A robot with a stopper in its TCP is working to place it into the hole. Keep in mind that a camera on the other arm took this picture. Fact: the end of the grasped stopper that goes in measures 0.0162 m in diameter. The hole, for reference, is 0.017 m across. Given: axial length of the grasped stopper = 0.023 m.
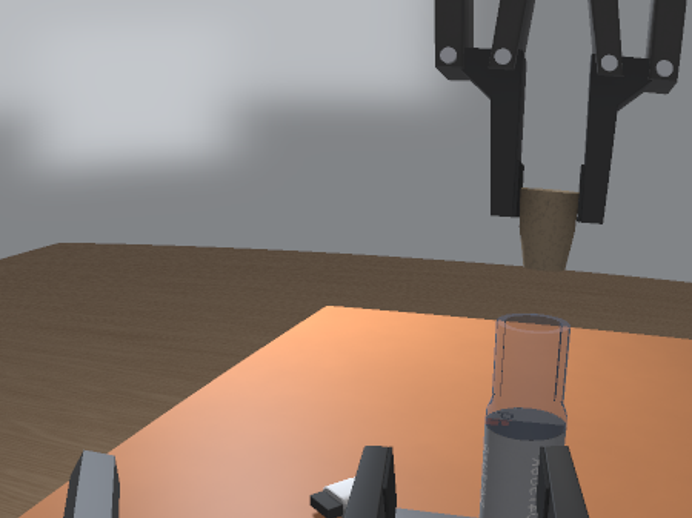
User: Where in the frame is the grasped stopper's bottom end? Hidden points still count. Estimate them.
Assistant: (544, 267)

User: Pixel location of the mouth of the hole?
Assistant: (533, 322)

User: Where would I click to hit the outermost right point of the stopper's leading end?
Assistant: (565, 269)

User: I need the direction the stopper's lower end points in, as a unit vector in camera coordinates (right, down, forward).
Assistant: [-0.05, 0.96, 0.29]

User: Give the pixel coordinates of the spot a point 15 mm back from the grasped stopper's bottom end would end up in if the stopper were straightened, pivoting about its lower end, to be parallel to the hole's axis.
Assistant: (547, 216)

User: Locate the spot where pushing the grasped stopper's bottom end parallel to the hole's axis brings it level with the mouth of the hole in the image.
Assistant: (540, 319)

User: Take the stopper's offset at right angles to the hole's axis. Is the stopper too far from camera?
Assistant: Yes

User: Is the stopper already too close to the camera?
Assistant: No

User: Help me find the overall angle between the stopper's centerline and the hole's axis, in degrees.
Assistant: 2
